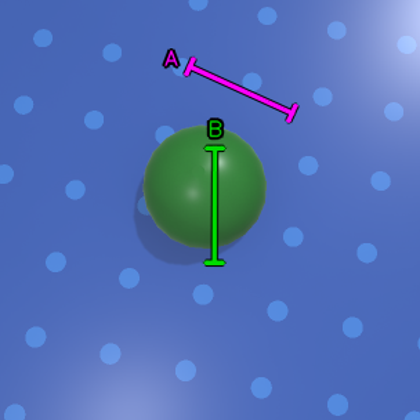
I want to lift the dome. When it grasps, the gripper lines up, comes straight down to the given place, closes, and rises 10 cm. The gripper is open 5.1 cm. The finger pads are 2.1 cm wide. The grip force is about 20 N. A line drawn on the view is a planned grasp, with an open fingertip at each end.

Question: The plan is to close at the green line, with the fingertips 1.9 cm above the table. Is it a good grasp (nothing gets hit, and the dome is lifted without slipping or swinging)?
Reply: No.
